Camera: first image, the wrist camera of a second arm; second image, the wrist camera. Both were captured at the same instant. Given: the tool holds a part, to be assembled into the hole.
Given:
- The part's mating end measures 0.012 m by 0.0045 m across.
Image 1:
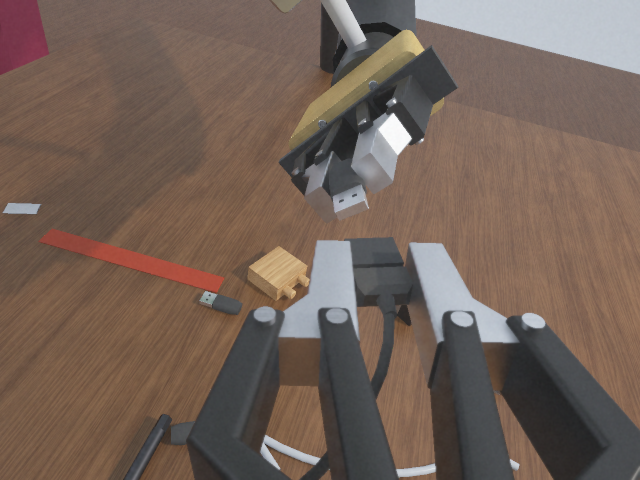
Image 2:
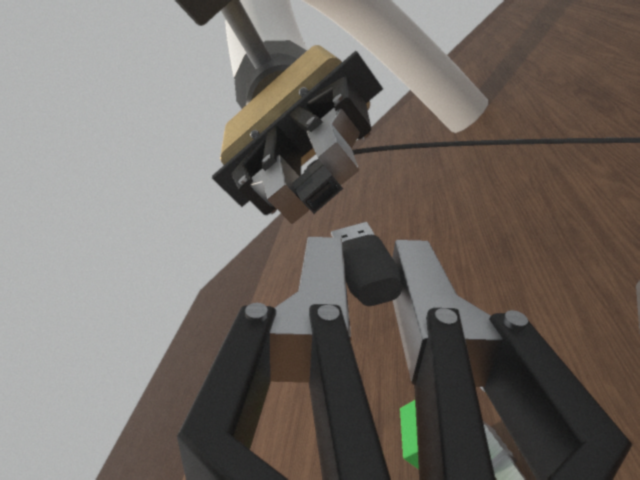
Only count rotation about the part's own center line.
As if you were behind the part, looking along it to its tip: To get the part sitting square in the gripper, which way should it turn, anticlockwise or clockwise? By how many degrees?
15° clockwise
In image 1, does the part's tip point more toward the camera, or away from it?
toward
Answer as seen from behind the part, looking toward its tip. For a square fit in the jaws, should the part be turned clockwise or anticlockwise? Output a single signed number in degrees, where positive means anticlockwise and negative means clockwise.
-15
